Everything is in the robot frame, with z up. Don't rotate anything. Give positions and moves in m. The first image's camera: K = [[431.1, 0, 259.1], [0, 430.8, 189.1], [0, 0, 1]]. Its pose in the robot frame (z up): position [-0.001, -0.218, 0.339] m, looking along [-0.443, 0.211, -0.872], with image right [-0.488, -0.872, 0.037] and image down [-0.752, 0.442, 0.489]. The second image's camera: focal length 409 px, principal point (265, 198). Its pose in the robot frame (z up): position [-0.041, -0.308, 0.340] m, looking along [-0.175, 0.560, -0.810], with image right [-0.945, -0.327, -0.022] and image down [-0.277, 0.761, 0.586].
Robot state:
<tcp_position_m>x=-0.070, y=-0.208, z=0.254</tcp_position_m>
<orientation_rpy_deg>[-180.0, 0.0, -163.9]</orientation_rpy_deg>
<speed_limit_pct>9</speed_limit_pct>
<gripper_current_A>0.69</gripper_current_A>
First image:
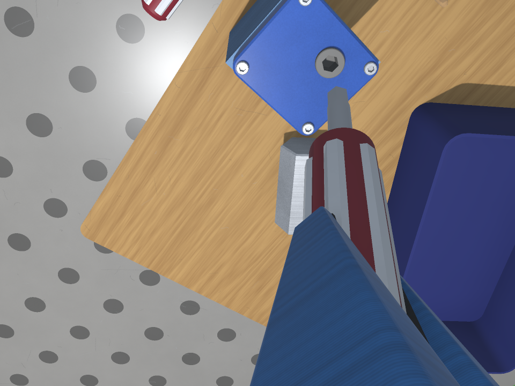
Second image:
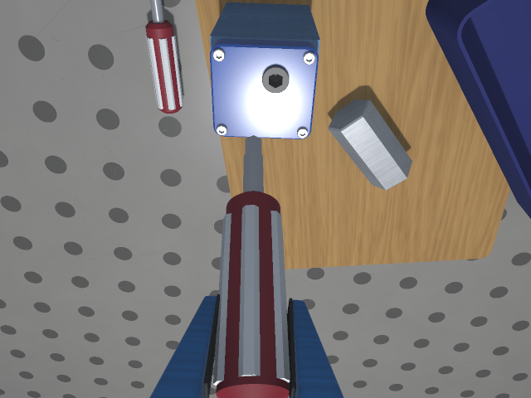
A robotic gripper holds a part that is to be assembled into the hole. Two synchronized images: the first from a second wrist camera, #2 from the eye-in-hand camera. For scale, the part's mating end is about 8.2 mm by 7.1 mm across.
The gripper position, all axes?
x=-0.070, y=-0.208, z=0.254
